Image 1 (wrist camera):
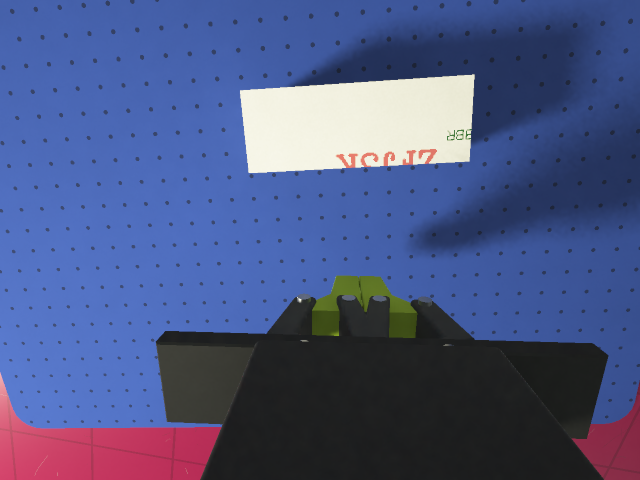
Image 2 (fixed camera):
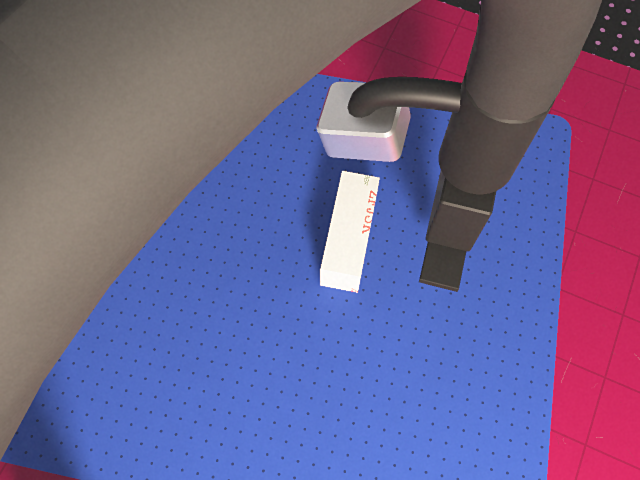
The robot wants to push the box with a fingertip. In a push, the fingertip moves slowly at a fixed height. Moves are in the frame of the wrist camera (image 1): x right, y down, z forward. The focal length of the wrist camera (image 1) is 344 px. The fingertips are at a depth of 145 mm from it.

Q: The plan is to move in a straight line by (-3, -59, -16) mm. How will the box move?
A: It slides along with almost no turn.
